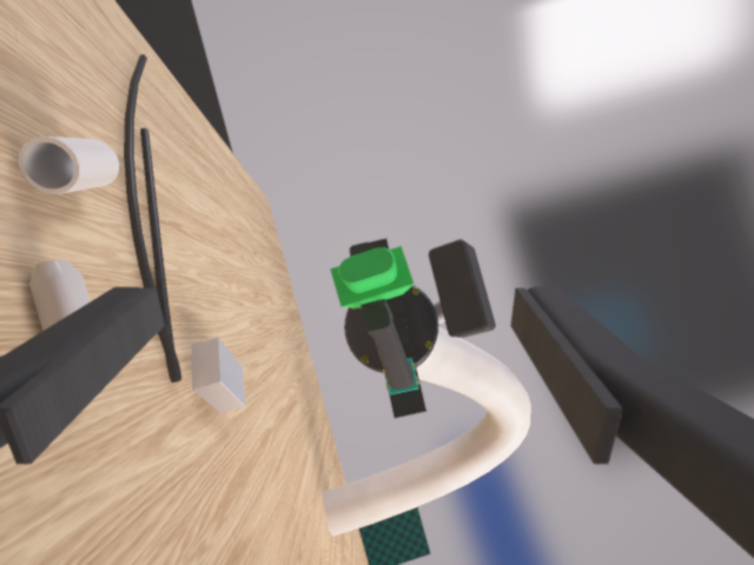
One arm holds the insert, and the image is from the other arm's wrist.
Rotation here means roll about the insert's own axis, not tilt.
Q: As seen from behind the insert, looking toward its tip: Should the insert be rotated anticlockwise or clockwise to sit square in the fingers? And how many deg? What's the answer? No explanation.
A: anticlockwise, 5 deg
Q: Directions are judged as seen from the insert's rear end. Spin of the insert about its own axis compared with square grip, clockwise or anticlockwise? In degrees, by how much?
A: clockwise, 5 deg
